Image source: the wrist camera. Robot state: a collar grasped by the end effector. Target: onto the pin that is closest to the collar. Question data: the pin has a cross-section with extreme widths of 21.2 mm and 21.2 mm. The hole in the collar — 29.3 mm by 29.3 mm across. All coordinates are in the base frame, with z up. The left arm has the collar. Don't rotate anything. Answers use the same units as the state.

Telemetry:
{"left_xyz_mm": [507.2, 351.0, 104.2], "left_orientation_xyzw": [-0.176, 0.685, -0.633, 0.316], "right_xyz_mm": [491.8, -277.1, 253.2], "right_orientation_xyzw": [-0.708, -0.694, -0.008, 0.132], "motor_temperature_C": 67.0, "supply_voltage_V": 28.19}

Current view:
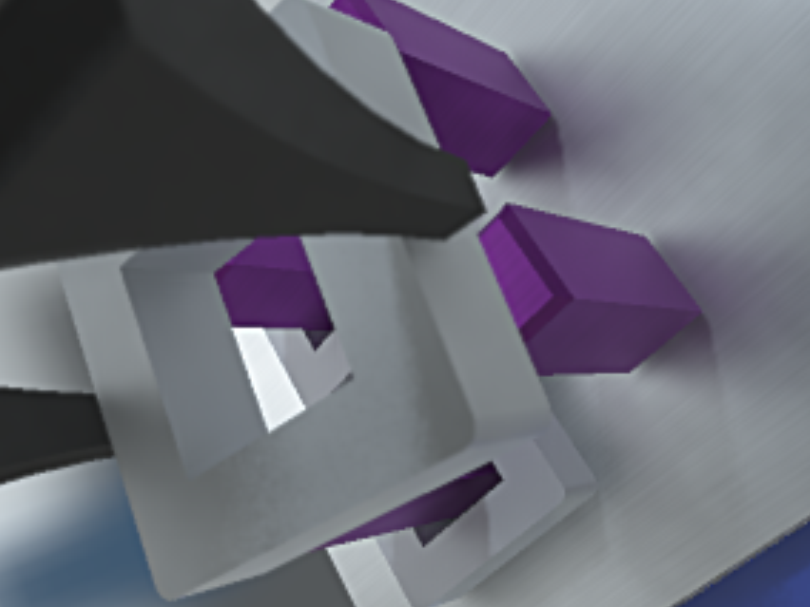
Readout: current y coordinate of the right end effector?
-277.1 mm
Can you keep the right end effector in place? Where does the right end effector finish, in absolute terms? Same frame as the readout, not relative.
[491.8, -277.1, 253.2]
